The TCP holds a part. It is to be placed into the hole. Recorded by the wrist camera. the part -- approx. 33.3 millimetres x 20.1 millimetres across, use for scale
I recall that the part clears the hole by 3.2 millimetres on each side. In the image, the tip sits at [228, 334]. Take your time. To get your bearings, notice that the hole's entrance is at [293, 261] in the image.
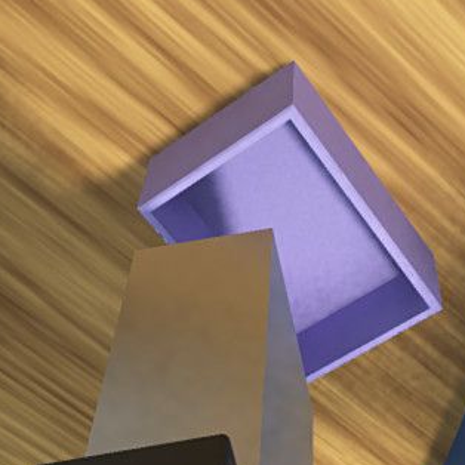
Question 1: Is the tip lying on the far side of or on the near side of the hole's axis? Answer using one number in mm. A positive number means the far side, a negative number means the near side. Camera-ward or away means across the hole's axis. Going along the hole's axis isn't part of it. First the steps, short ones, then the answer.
Tip at [228, 334], hole at [293, 261]
Gap along the axis ≈ 15.3 mm
Pushed straight in, it lands at [233, 281]
Its miss has a component of 24.0 px to the far side
Scale that way ≈ 5.42 px/mm
Offset = 24.0 / 5.42 = 4.4 mm
=> 4.4
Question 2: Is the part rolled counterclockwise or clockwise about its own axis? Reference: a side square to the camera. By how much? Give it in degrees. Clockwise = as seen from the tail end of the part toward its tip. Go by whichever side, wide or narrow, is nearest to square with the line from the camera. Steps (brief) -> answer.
Across its tip, its midline runs from [164, 344] to [294, 324]
Square to the camera, that would run from [162, 327] to [294, 341]
So it's rolled about 17° counterclockwise
=> Counterclockwise, 17 deg
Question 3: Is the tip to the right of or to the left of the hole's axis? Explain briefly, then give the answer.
Tip at [228, 334], hole at [293, 261]
Gap along the axis ≈ 15.3 mm
Pushed straight in, it lands at [233, 281]
Its miss has a component of 58.1 px left
Scale that way ≈ 6.25 px/mm
Offset = 58.1 / 6.25 = 9.3 mm
=> Left
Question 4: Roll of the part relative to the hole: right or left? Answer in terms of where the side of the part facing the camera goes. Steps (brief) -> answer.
Across its tip, its midline runs from [164, 344] to [294, 324]
Matched to the hole, that would run from [176, 365] to [283, 301]
So it's rolled about 24° right
=> Right
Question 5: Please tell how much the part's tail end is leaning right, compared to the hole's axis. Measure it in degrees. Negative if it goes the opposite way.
0
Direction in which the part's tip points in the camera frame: [0.04, -0.61, 0.79]
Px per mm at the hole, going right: 6.3
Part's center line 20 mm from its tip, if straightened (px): [220, 415]
